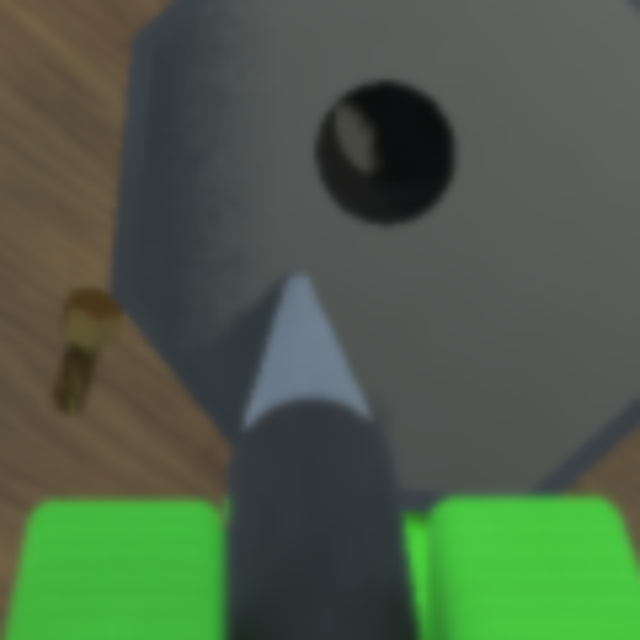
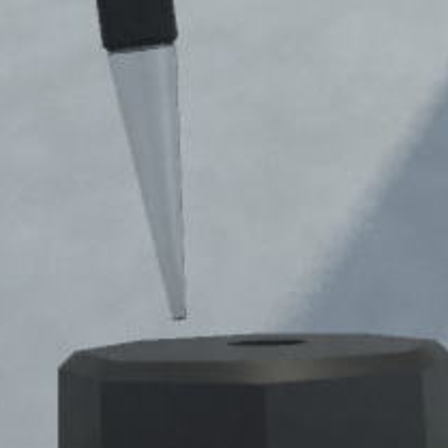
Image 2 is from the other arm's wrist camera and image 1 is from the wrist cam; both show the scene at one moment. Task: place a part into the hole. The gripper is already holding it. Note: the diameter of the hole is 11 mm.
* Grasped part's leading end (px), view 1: (298, 288)
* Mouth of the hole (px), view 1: (386, 152)
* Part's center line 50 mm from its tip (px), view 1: (317, 564)
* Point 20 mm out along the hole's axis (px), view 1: (378, 176)
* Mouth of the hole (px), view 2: (266, 342)
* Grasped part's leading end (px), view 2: (179, 318)
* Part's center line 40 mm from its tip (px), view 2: (138, 27)
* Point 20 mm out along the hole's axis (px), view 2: (262, 193)
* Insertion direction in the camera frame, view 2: [0.03, 0.98, -0.18]
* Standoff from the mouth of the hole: 3.4 mm
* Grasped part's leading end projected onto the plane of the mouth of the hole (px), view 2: (179, 344)
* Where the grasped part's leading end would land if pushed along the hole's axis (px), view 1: (300, 282)
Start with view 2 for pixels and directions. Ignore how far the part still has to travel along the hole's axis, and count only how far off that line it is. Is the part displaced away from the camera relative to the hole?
Yes
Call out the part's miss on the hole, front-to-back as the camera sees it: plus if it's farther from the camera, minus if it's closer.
+1.4 mm
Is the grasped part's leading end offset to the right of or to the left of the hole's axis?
Left
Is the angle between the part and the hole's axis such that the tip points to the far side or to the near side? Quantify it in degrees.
Far side, 9 degrees
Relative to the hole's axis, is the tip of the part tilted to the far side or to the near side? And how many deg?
Far side, 9 degrees
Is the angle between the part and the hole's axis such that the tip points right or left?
Right
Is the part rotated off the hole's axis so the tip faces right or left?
Right
